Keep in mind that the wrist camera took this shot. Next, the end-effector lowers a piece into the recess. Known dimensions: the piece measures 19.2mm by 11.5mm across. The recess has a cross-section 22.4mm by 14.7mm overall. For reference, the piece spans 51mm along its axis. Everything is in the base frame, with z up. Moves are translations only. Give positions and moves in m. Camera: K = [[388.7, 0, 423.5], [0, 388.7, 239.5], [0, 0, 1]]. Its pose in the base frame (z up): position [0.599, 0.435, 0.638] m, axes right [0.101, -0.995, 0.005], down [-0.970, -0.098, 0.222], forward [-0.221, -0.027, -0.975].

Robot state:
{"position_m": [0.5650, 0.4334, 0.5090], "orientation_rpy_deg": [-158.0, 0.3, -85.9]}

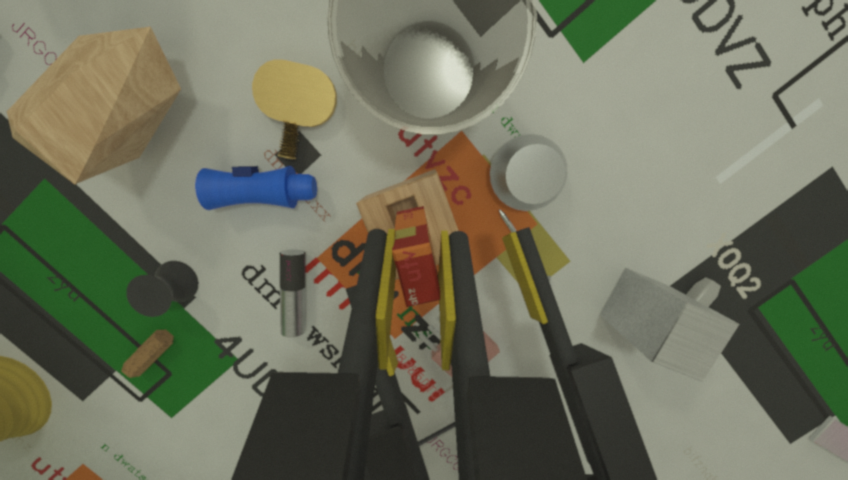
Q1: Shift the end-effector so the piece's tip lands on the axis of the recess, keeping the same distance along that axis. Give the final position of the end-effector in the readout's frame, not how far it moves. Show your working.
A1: Now at [0.5650, 0.4334, 0.5090]
Move by [-0.0017, 0.0038, 0.0000]
x: 0.5650 - 0.0017 = 0.5633
y: 0.4334 + 0.0038 = 0.4372
z: 0.5090 + 0.0000 = 0.5090
Answer: [0.5633, 0.4372, 0.5090]

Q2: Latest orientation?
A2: [-158.0, 0.3, -85.9]
